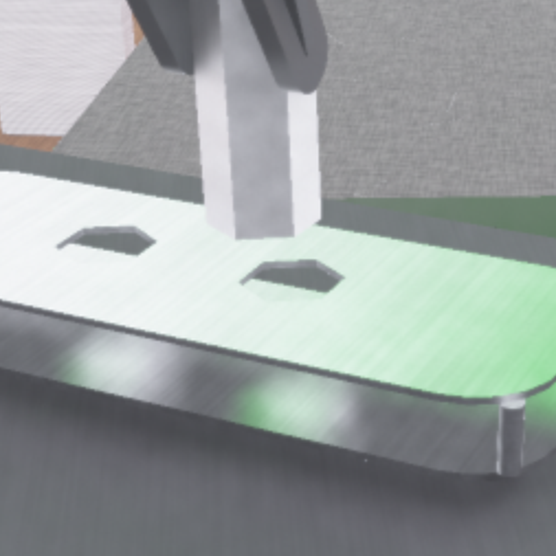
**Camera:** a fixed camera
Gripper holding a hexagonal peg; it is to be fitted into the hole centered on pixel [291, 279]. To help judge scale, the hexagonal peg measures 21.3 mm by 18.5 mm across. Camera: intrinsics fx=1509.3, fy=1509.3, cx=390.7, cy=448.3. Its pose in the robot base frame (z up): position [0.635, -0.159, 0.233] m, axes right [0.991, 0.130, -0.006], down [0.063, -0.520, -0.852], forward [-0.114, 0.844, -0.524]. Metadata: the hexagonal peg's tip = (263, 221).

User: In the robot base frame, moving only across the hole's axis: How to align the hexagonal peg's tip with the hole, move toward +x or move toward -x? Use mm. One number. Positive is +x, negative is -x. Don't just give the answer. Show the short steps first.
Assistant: Move to the right ≈ 5.0 mm, along [0.98, 0.21, 0.00]
Move away from the viewer ≈ 41.6 mm, along [-0.21, 0.98, 0.00]
x: 5.0 × 0.98 + 41.6 × -0.21 = -3.8 mm
Final answer: -3.8
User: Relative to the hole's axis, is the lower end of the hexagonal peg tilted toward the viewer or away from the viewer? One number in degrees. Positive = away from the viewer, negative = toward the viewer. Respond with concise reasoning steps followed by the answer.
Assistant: If it were straight, the hexagonal peg would be seen about 67° from end-on
It's seen about 70° from end-on
Its top leans 70 - 67 = 3° away from the viewer, so its lower end points toward the viewer
Final answer: -3
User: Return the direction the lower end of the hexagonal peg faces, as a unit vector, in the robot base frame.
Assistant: [0.02, -0.05, -1.00]
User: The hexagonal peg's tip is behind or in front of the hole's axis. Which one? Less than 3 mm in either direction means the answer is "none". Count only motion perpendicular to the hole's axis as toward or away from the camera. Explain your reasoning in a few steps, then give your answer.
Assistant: Lower end at (263, 221), hole at (291, 279)
Gap along the axis ≈ 31.7 mm
Pushed straight in, it lands at (271, 370)
Its miss has a component of 89.9 px toward the viewer
Scale that way ≈ 2.16 px/mm
Offset = 89.9 / 2.16 = 41.6 mm
Final answer: in front
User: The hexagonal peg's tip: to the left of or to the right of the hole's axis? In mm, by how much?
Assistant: left, 5.0 mm
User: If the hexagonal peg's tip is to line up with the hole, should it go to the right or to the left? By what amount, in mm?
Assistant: right, 5.0 mm
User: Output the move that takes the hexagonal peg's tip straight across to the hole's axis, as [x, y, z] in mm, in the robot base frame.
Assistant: [-3.9, 41.7, 0.0]
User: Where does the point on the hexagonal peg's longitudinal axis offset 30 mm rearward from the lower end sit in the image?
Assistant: (254, 59)
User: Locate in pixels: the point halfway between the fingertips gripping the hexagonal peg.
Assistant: (251, 69)
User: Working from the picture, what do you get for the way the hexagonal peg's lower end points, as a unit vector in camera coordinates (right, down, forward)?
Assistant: [0.02, 0.88, 0.48]
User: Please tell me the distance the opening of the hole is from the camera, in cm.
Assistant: 33.6 cm
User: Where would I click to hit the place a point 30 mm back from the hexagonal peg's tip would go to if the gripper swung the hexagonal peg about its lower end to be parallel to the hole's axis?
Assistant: (255, 62)
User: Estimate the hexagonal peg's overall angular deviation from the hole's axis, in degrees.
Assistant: 3°
